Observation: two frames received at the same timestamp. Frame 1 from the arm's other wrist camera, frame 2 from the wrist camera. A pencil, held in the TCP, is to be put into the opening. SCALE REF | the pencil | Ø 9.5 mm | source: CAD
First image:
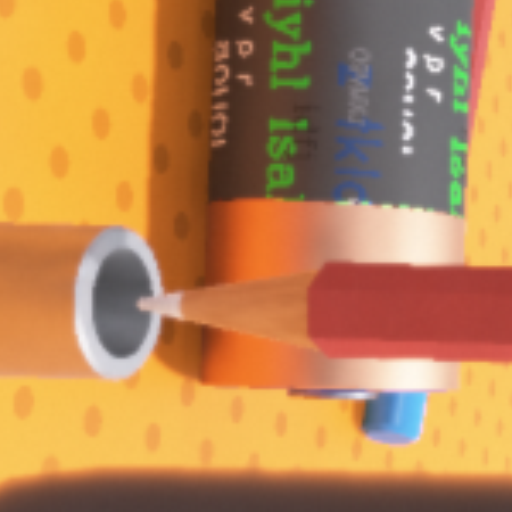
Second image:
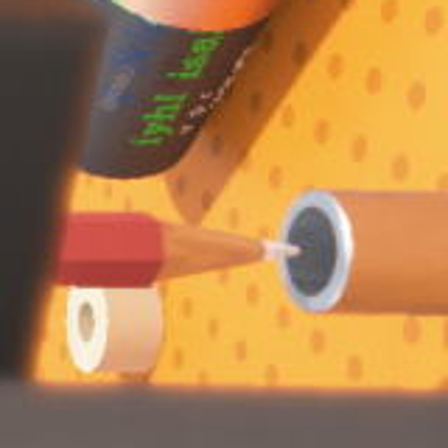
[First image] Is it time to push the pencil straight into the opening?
Yes. It's lined up and straight, so slide it straight in.

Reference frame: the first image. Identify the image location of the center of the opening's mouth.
[123, 303]

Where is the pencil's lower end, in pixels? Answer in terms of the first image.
[140, 303]

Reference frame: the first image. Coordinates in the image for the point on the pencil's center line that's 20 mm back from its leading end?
[343, 310]

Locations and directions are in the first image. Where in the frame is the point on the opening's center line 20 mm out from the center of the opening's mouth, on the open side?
[327, 308]

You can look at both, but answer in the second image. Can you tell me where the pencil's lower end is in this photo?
[296, 251]

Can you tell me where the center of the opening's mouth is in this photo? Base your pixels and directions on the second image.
[310, 251]

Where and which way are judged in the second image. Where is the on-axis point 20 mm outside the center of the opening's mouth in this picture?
[146, 249]

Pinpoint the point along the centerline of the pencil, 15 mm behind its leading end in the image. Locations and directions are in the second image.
[174, 249]

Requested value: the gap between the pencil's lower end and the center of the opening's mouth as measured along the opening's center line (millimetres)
1.7

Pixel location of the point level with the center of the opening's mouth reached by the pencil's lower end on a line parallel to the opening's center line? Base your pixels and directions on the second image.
[310, 251]

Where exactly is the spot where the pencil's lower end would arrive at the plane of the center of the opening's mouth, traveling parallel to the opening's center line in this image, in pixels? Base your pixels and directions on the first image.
[123, 303]

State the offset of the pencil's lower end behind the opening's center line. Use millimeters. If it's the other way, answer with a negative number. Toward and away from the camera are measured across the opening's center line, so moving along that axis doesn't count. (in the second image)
0.0
